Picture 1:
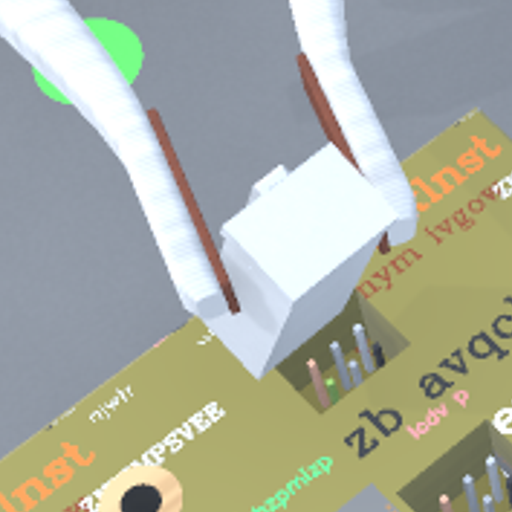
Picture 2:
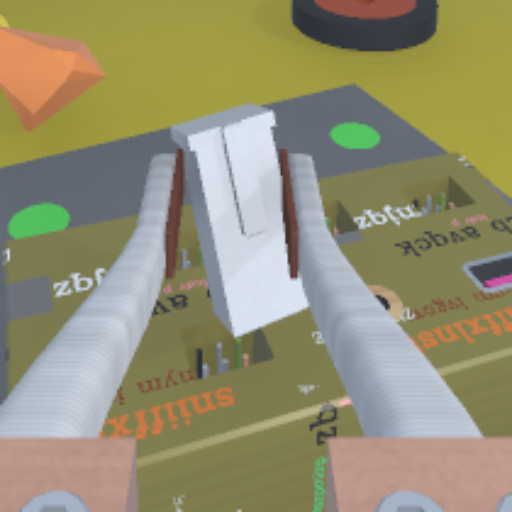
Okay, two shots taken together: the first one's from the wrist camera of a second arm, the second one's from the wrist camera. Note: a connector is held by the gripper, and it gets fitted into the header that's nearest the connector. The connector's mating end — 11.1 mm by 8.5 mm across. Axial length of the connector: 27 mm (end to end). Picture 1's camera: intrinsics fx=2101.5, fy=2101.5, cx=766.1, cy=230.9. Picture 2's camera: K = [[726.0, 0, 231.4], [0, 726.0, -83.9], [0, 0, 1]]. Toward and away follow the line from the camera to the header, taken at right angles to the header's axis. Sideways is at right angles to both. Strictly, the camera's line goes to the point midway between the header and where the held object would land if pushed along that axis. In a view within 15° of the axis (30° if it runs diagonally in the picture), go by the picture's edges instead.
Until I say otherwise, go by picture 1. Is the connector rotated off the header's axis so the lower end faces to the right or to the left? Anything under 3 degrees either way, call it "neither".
left

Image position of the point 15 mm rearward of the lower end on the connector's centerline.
(292, 265)

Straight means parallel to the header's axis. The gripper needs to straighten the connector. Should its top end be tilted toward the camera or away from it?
away

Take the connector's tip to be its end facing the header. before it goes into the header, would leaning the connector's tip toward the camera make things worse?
no

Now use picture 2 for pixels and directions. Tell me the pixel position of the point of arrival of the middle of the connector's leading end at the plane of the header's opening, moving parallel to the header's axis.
(260, 356)

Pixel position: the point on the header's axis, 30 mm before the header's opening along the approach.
(225, 158)

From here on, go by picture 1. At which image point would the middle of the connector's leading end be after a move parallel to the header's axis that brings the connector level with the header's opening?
(284, 351)

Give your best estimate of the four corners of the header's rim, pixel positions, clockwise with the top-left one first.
(263, 356), (354, 287), (411, 343), (320, 415)

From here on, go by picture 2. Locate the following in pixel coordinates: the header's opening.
(225, 343)

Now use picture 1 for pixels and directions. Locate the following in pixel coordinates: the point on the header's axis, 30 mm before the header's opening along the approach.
(288, 191)

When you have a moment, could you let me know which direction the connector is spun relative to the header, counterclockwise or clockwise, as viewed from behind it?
Counterclockwise

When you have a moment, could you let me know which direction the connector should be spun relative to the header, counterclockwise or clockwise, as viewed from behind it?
Clockwise

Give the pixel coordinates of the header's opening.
(338, 350)

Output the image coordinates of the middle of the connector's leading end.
(270, 314)

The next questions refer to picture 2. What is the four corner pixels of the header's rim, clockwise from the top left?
(178, 329), (253, 310), (275, 358), (194, 380)

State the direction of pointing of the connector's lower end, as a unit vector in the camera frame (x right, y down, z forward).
[0.21, 0.98, -0.06]

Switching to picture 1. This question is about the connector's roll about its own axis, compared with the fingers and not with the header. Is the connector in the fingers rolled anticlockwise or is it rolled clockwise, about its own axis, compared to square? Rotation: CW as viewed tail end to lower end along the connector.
anticlockwise

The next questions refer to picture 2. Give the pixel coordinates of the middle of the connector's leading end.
(261, 311)

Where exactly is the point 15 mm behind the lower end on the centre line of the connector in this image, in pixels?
(238, 203)

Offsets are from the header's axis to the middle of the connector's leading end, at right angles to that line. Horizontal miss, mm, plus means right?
5.0 mm

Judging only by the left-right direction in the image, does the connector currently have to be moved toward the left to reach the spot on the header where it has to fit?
Yes
